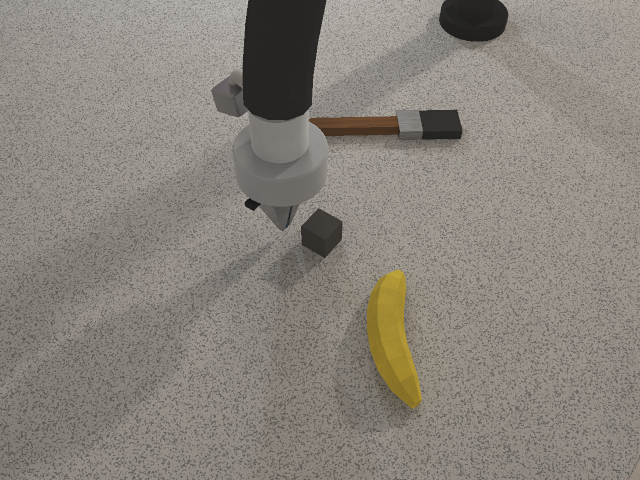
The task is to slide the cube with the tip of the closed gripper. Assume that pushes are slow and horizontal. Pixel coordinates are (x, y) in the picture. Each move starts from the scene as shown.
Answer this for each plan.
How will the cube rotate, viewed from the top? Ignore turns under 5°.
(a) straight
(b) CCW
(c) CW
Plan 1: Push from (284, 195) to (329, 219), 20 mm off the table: c
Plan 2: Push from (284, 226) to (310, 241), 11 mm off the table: b
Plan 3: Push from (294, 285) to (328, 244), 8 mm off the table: b
